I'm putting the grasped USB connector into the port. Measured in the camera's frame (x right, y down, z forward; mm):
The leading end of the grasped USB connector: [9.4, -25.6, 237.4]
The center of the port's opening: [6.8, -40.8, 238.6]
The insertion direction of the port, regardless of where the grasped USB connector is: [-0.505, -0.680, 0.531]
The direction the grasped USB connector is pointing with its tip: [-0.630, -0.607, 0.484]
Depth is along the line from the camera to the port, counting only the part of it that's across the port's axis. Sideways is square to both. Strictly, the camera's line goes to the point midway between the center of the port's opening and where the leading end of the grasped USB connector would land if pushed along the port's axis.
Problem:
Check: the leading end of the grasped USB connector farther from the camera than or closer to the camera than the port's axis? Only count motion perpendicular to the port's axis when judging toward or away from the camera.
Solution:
Farther

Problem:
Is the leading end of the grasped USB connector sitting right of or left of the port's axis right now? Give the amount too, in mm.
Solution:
Left, 7.7 mm

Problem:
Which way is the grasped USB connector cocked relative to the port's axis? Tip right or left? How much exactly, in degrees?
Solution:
Left, 8 deg
